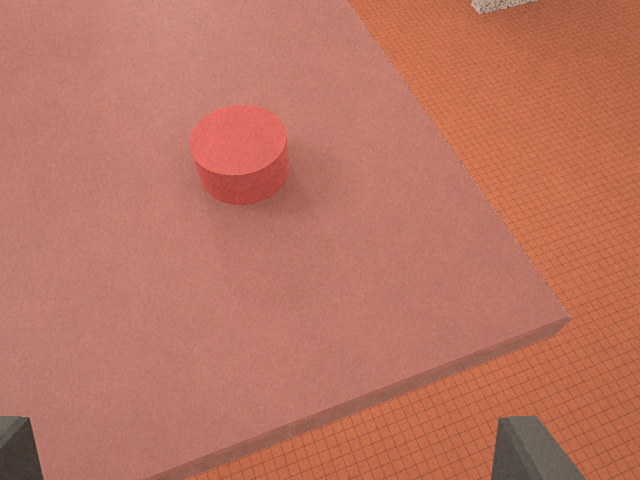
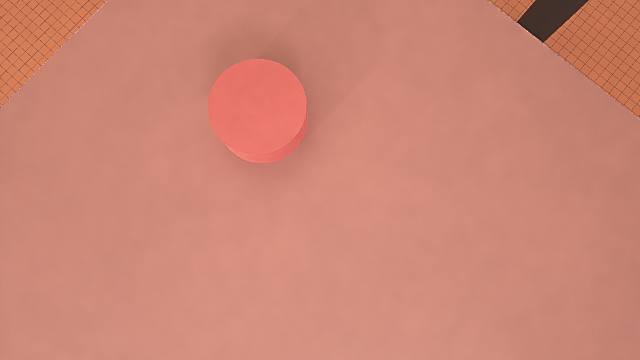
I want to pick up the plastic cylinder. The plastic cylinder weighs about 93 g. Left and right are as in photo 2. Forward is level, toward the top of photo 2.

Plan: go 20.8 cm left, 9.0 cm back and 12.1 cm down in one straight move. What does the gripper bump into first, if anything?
Nothing
